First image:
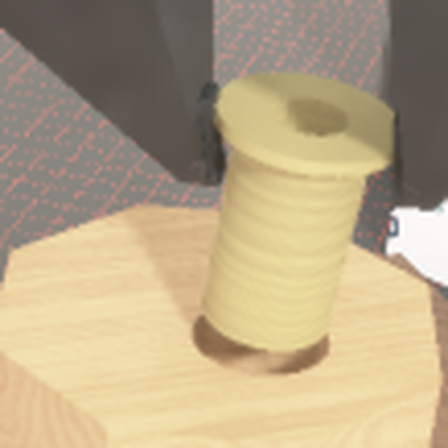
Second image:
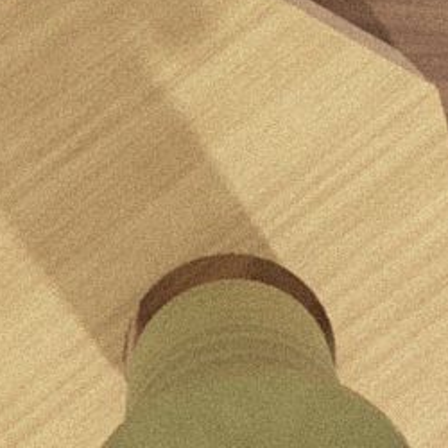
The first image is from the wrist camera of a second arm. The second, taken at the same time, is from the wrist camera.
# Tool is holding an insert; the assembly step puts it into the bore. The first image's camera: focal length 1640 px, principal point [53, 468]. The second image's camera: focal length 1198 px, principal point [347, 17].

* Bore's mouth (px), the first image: [260, 337]
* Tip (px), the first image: [265, 312]
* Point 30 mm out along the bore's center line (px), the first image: [281, 162]
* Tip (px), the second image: [231, 378]
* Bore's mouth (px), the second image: [230, 357]
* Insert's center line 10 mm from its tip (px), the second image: [236, 420]
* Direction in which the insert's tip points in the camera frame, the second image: [-0.15, -0.09, 0.99]
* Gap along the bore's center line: 5 mm
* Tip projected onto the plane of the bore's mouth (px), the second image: [233, 361]
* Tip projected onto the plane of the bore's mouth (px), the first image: [261, 339]
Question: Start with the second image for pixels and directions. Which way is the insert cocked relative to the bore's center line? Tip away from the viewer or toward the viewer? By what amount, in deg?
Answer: 1° toward
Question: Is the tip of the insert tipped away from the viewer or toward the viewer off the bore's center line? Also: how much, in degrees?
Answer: 1° toward
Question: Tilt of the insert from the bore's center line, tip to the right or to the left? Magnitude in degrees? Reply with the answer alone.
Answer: 6° left
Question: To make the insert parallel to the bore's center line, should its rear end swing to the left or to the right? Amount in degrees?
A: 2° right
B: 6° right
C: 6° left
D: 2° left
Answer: C
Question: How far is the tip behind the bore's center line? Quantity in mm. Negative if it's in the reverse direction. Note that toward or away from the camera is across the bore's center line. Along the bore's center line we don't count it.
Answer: 0
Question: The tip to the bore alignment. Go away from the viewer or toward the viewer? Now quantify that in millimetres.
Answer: 0 mm
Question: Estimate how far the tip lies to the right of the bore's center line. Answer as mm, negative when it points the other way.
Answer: 0
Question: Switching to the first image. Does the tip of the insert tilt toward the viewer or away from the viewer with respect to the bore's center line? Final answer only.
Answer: Away
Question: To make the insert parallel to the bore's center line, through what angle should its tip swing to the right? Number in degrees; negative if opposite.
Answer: 5
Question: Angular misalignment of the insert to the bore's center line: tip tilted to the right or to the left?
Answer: Left
